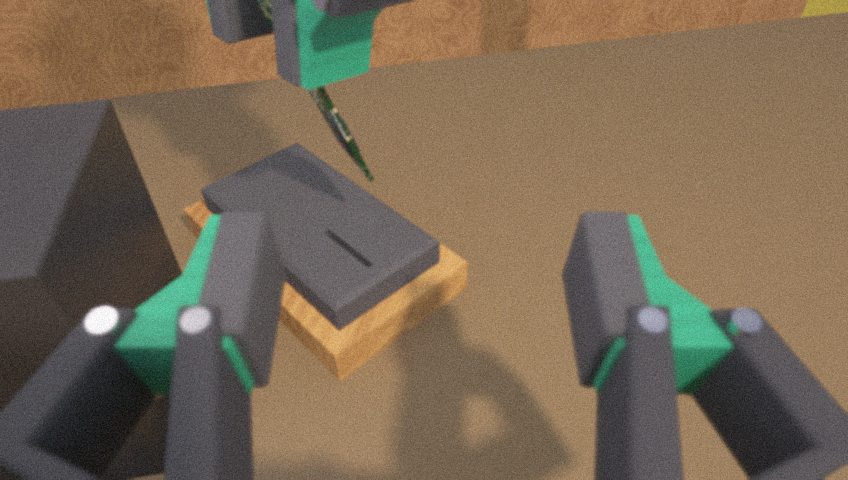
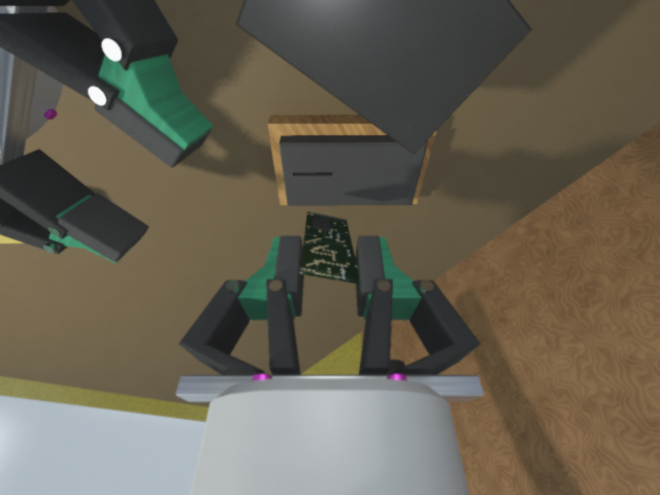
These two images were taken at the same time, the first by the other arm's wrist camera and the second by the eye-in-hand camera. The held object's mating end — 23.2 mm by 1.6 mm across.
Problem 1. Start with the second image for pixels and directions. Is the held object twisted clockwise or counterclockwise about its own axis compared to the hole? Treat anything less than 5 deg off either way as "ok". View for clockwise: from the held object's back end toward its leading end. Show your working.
Across its leading end, its midline runs from (307, 212) to (346, 220)
Matched to the hole, that would run from (306, 216) to (346, 216)
So it's rolled about 13° clockwise
So: Clockwise
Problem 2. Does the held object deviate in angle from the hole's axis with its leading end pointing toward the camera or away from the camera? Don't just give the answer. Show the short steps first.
Leading end at (326, 216)
50 mm back along its center line: (329, 258)
If it were straight, that would be at (326, 286)
The difference has a component of 23.5 px toward the camera
At about 1.44 px/mm, that's 23.5 / 1.44 = 16.3 mm
Its back end leans asin(16.3 / 50) = 19° that way, so its leading end points away from the camera
So: Away
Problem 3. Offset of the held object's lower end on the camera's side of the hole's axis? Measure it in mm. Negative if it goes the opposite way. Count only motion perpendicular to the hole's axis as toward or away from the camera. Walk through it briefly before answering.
The second image: leading end at (326, 216), hole at (312, 174)
The first image: leading end at (356, 161), hole at (347, 247)
Let g be the gap along the axis, d the offset away from the second image's camera, and s the offset to the right in the second image
s ≈ 9.0 mm
In the second image it looks 23.1 mm out along the axis: 0.52 g + 0.85 d - 0.04 s = 23.1
In the first image it looks 6.7 mm across the axis (right is positive): 0.87 d - 0.49 s = 6.7
Solving: g = 24.2 mm, d = 12.8 mm
So: -12.8
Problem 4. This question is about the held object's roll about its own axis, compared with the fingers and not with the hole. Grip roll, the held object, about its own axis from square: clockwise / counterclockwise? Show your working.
Across its leading end, its midline runs from (307, 212) to (346, 220)
Square in the fingers, that would run from (306, 216) to (346, 216)
So it's rolled about 13° clockwise
So: Clockwise
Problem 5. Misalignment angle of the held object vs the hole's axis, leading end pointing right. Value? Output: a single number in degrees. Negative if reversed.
0
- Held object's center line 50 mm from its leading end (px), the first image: (285, 36)
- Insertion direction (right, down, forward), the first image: [0.03, 0.73, 0.68]
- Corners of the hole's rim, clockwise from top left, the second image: (292, 172), (332, 172), (332, 175), (293, 176)
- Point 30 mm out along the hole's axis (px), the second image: (310, 204)
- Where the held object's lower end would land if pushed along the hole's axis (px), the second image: (326, 192)
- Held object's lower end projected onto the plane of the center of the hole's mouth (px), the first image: (362, 217)
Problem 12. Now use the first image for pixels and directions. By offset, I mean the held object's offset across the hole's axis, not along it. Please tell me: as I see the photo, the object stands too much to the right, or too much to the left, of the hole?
Too much to the right
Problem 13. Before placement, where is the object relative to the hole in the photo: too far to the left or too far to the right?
It's too far to the right.
